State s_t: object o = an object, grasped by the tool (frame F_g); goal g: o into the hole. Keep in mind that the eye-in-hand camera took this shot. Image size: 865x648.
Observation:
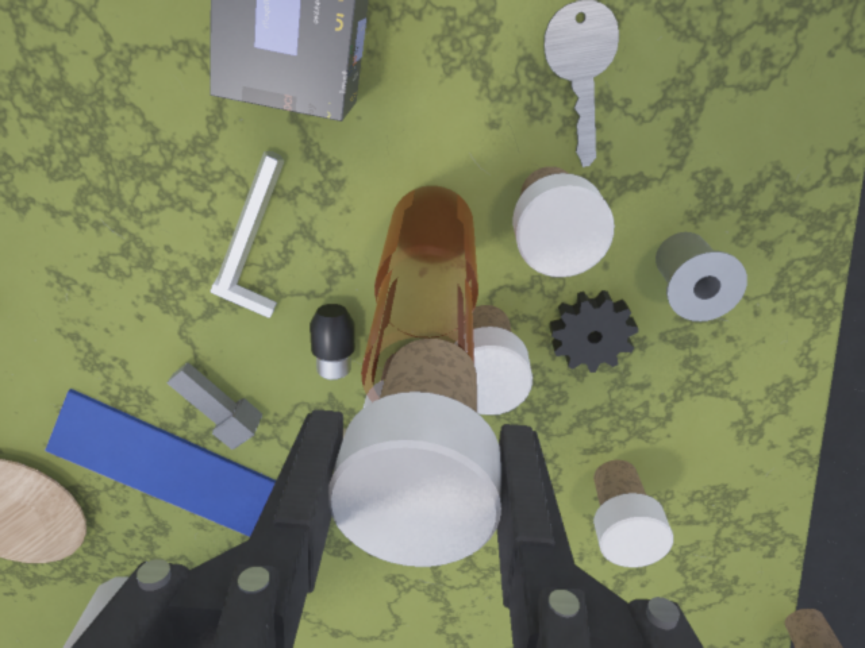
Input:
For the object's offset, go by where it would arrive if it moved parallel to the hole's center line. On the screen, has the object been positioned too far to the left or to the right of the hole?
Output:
It has been positioned too far to the right.
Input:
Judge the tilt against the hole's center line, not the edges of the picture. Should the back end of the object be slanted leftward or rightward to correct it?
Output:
It should be slanted rightward.
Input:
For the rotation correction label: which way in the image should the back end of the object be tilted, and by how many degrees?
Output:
Right, 3.0°
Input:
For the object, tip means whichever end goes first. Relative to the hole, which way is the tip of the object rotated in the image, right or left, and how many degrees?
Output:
Right, 3.0 degrees
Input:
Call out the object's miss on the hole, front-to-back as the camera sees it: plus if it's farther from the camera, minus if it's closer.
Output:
-4.1 mm
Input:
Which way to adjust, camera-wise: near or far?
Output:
Far.
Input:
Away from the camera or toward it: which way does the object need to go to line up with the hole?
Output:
away
